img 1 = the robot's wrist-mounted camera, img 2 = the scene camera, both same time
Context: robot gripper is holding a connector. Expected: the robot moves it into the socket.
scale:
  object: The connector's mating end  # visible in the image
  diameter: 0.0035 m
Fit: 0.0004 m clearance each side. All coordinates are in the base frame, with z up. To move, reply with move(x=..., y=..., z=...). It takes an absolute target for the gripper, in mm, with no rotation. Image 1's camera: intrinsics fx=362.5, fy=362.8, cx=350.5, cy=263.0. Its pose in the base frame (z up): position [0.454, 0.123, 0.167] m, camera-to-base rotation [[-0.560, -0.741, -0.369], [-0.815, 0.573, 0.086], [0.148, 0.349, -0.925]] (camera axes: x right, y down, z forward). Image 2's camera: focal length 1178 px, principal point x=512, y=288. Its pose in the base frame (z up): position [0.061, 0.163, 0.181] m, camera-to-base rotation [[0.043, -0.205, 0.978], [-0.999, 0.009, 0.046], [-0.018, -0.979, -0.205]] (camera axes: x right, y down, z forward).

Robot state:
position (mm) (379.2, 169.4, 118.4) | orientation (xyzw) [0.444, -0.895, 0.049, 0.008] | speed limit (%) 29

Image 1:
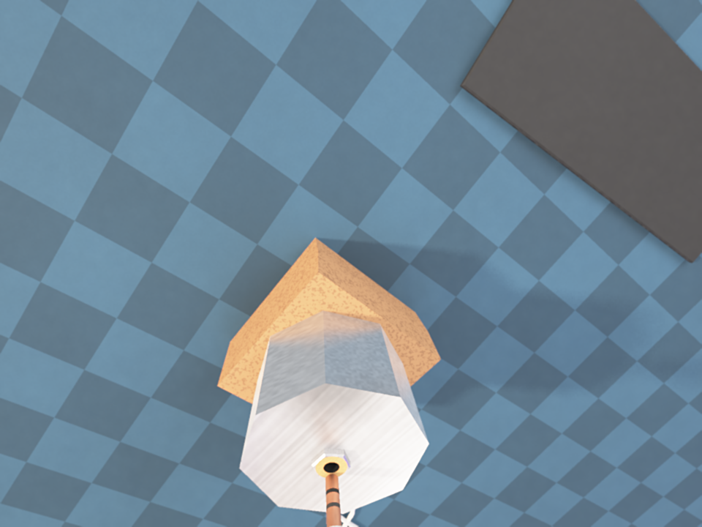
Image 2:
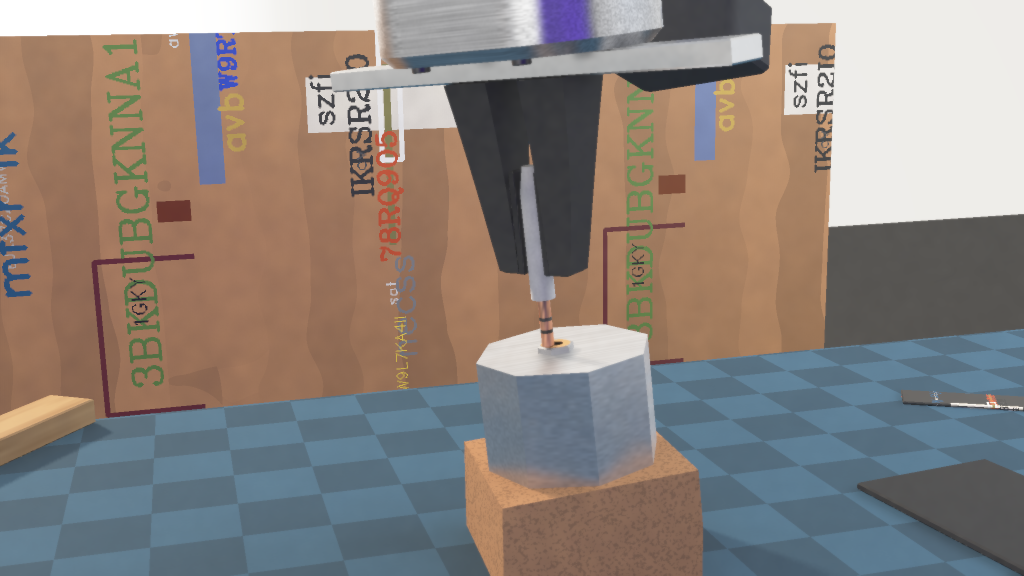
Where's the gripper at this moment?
(379.2, 169.4, 118.4)
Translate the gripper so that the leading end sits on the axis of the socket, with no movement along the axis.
move(x=382.0, y=167.5, z=118.6)
